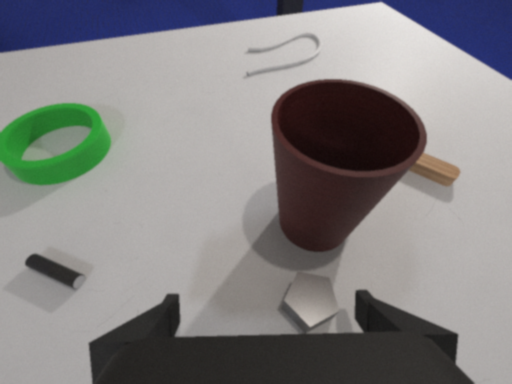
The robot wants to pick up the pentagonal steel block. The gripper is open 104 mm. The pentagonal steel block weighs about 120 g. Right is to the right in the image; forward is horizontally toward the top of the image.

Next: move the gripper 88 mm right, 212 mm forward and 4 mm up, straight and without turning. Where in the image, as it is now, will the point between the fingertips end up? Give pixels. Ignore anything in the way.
(346, 95)

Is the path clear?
No

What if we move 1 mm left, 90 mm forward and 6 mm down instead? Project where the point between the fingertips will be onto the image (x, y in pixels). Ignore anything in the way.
(263, 192)

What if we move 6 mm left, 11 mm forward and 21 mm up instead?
(258, 274)

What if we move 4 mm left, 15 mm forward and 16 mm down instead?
(260, 289)

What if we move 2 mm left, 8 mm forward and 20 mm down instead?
(263, 303)
